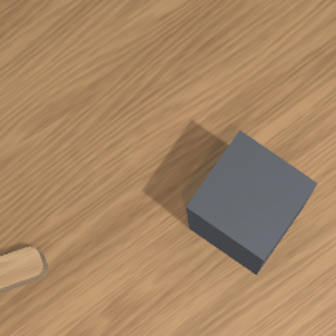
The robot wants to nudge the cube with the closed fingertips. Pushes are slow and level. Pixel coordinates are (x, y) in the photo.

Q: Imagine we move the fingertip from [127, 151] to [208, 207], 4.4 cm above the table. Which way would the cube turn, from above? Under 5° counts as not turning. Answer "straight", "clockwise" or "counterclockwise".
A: counterclockwise
